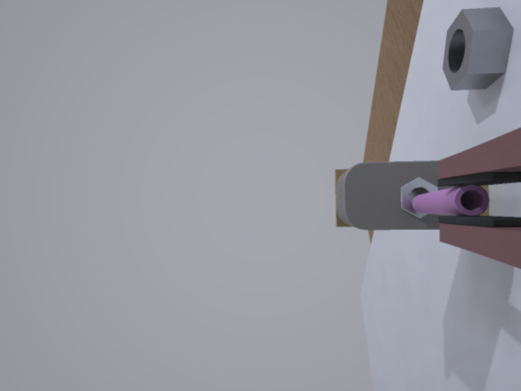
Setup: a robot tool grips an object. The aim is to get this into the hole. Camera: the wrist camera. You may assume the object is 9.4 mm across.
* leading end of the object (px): x=422, y=203
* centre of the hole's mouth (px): x=419, y=197
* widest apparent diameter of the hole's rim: 21 px
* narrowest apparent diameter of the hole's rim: 20 px
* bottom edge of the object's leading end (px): x=422, y=213
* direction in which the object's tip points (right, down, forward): [0.23, 0.03, 0.97]
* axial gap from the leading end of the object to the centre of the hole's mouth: 4.1 mm
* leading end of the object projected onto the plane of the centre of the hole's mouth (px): x=419, y=203
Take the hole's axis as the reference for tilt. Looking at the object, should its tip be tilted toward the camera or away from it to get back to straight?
toward
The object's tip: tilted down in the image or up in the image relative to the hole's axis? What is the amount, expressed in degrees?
down, 1°
